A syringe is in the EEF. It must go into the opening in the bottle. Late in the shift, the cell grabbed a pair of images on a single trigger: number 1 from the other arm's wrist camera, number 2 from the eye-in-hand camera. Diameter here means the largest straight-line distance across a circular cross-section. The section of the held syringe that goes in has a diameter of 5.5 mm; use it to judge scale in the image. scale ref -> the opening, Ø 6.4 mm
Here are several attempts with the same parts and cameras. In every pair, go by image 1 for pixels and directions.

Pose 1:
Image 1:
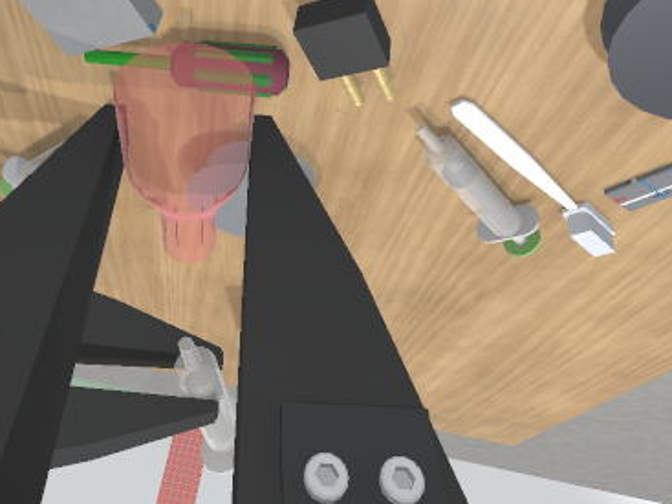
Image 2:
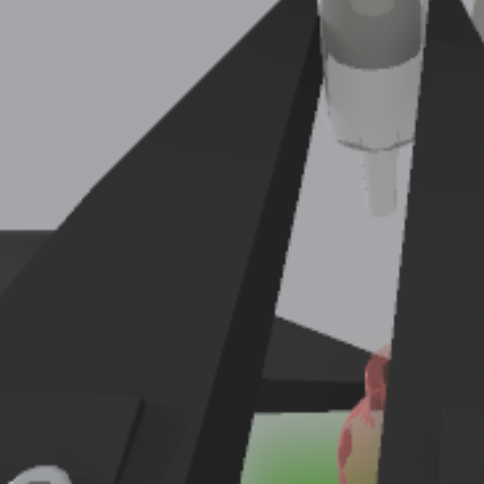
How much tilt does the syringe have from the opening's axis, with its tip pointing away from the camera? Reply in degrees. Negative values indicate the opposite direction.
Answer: 4.7
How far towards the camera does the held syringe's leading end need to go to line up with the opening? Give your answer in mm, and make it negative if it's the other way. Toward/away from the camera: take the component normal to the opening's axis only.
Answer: -3
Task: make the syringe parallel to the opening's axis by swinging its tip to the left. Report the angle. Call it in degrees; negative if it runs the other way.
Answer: -9.8
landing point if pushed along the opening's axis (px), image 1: (181, 252)
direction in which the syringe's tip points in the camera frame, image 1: [-0.10, -0.70, -0.70]
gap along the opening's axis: 53 mm

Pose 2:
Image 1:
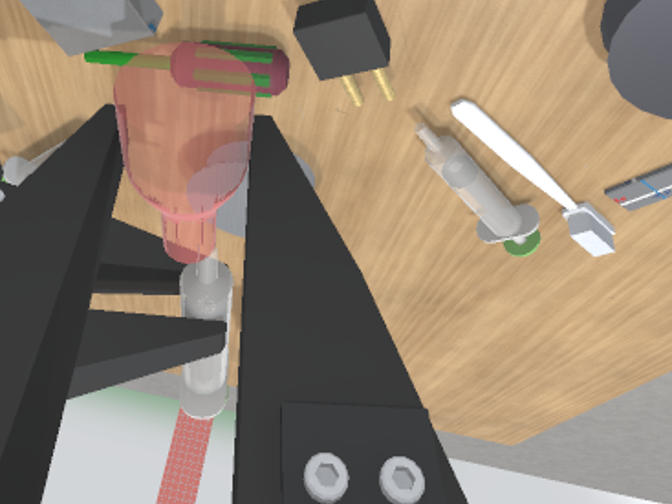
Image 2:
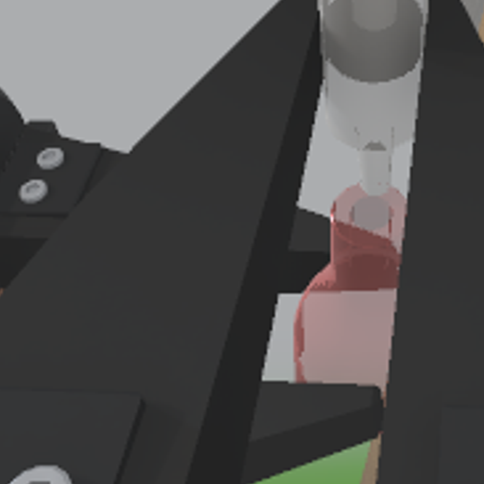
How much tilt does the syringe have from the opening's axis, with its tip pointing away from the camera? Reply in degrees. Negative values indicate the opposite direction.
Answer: 2.3
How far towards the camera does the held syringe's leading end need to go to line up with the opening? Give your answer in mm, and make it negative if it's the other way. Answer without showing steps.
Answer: 0
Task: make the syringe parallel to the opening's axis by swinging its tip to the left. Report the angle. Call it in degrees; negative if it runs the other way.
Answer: 0.3
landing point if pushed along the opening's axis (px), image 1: (207, 242)
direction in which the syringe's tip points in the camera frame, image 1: [0.08, -0.69, -0.72]
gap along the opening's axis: 1 mm

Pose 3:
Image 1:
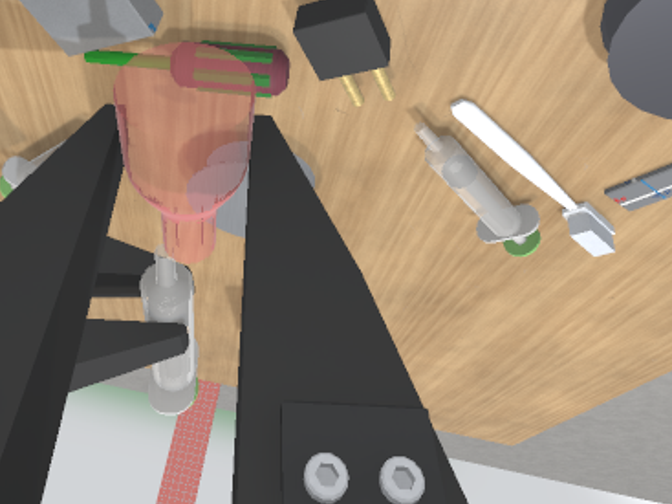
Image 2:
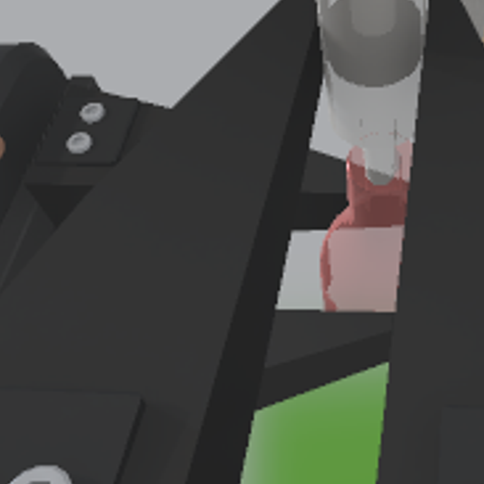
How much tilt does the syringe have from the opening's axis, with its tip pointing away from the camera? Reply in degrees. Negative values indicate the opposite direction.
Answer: 0.9
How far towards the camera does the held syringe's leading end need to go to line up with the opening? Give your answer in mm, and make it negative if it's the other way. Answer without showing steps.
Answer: 1
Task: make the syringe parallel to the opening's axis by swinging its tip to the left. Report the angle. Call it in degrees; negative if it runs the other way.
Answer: 0.2
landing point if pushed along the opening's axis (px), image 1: (162, 239)
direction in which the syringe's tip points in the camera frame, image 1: [0.08, -0.67, -0.74]
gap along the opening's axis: 5 mm
